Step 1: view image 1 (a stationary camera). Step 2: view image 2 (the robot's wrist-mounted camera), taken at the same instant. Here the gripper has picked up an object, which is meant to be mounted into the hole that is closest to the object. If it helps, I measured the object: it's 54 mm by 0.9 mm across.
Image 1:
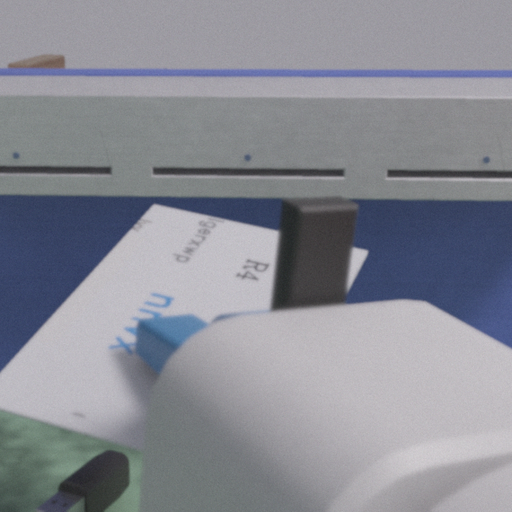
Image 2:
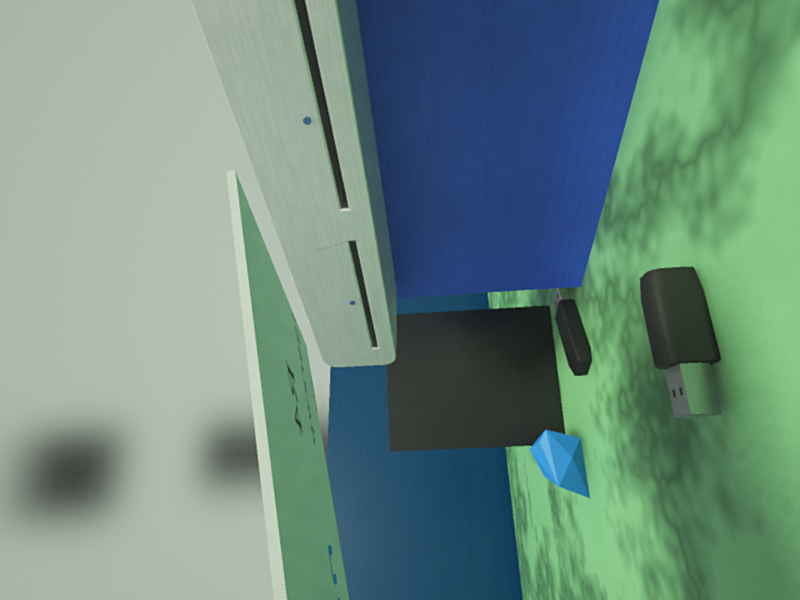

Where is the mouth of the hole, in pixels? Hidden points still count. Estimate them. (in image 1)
[247, 172]

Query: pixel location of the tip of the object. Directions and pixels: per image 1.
[257, 228]

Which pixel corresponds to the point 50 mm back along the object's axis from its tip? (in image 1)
[180, 336]

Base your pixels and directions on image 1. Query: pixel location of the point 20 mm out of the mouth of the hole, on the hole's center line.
[245, 189]

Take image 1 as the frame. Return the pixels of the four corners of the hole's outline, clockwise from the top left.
[152, 167], [343, 169], [343, 177], [152, 175]

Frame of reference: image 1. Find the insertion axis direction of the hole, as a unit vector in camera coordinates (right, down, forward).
[0.08, -0.28, 0.96]

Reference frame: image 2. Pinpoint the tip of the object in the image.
[279, 285]

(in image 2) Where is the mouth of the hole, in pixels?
[325, 118]

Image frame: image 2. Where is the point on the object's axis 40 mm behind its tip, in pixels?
[322, 570]

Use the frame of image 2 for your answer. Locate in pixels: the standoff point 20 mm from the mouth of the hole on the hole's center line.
[315, 164]

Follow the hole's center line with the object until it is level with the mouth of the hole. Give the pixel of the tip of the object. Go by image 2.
[321, 103]

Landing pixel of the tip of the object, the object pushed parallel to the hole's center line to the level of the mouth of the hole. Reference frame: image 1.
[260, 172]

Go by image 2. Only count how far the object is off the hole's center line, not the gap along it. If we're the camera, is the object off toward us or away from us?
toward us

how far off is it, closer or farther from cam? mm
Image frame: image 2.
closer, 3 mm

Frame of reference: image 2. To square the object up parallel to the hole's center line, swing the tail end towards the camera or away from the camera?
towards

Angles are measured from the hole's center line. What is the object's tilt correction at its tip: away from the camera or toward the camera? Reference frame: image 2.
The tip needs 12° away from the camera.

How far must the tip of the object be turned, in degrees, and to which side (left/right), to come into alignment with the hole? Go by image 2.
18 degrees, right

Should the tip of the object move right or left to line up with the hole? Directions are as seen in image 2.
right

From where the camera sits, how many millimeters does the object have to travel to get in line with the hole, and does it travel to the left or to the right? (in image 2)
2 mm, to the right

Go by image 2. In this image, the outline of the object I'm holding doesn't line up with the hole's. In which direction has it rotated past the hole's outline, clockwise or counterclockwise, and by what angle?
Clockwise, 5°.

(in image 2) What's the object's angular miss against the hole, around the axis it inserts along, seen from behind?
5 degrees clockwise

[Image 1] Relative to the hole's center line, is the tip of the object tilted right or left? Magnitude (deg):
right, 18 degrees

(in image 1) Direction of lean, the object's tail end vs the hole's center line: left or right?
left
